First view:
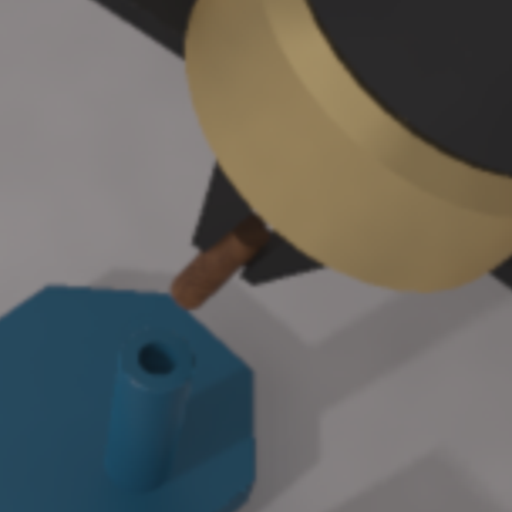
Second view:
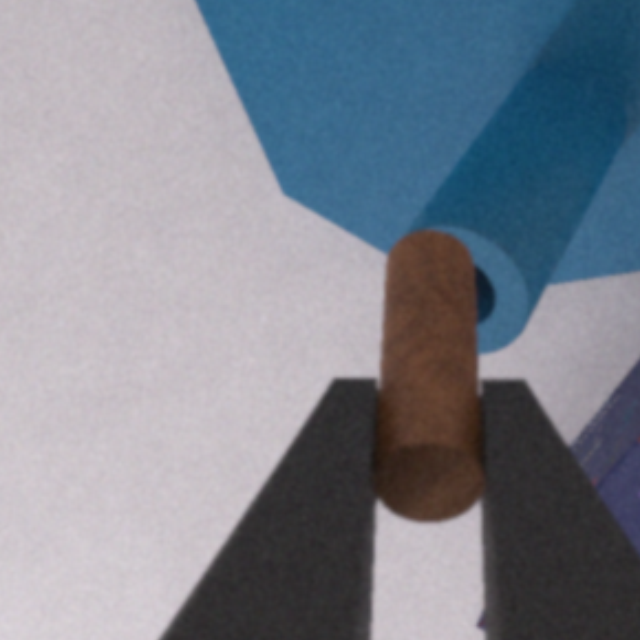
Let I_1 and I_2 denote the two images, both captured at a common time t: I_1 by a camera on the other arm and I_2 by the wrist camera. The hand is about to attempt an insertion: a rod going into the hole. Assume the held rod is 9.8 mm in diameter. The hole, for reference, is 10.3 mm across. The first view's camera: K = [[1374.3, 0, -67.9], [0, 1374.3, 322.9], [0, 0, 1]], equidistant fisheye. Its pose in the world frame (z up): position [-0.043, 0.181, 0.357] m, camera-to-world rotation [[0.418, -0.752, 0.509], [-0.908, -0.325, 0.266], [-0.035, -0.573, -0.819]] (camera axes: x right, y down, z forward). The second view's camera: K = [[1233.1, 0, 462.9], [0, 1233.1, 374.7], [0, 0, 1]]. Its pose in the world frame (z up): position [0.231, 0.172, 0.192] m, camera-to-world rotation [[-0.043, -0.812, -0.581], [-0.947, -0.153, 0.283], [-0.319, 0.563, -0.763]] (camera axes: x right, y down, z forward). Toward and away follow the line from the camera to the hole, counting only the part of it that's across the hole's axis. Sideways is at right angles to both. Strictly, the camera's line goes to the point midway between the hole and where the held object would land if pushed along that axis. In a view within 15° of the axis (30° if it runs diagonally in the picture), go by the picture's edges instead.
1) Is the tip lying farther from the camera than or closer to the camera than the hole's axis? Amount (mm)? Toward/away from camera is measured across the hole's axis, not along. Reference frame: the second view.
closer, 12 mm
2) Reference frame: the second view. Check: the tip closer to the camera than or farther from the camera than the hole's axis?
closer
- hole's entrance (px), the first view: (157,358)
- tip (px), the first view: (188,292)
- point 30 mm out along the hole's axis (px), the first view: (170,288)
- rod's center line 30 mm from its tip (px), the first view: (241,238)
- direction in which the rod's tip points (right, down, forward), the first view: [-0.25, 0.40, 0.88]
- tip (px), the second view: (429,267)
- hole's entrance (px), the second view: (457,292)
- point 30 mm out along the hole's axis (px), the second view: (366,435)
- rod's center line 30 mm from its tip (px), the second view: (429,448)
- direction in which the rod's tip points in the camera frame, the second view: [-0.02, -0.62, 0.79]
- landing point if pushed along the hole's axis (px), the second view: (470,207)
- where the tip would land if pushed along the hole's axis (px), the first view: (181,325)
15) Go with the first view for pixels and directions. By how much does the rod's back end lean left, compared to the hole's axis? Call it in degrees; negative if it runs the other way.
-18.8
